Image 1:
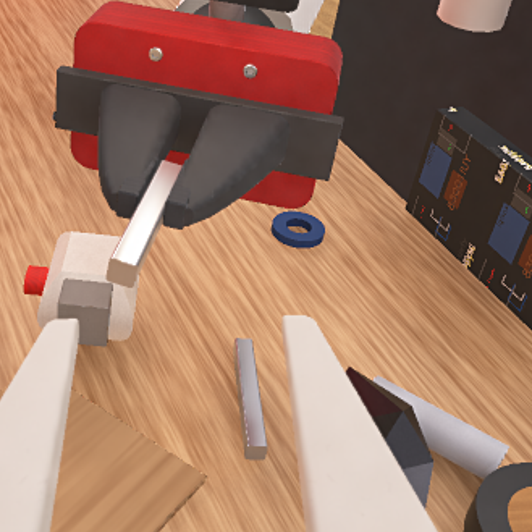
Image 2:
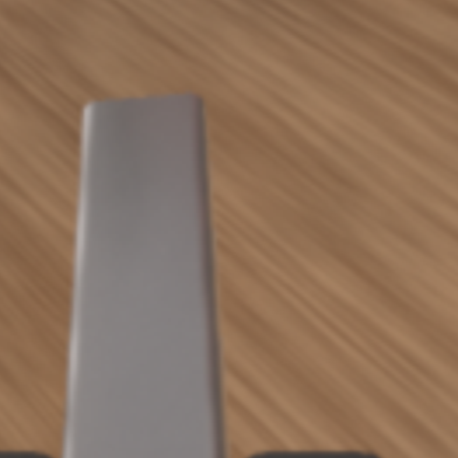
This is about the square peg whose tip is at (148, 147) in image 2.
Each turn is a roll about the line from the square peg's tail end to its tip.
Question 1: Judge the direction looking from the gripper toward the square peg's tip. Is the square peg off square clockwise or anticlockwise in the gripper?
anticlockwise

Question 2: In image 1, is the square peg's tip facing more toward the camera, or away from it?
toward
